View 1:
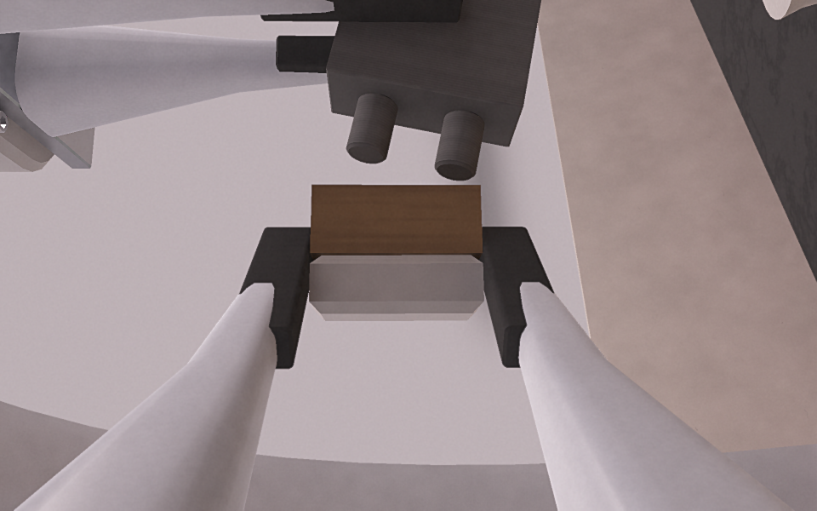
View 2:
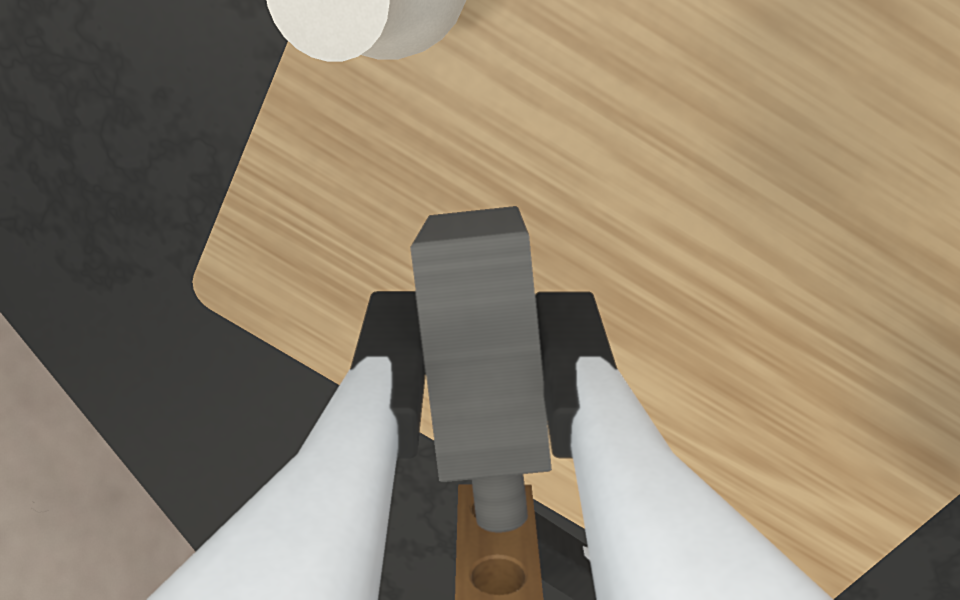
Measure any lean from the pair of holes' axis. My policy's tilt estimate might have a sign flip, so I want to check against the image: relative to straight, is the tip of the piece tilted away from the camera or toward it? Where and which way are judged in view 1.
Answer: The tip is tilted toward the camera.
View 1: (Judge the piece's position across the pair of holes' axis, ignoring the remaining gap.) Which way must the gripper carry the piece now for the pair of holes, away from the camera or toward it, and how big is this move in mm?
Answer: Away from the camera, 1 mm.
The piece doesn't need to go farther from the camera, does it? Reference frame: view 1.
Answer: Yes, it does.
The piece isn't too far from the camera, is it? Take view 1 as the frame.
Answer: No, it isn't.
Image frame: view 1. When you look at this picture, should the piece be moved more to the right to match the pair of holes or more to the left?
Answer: left
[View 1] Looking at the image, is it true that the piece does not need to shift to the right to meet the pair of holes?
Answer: Yes
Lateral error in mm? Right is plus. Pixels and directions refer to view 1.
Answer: 3 mm
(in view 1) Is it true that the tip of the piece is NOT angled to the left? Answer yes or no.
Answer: no
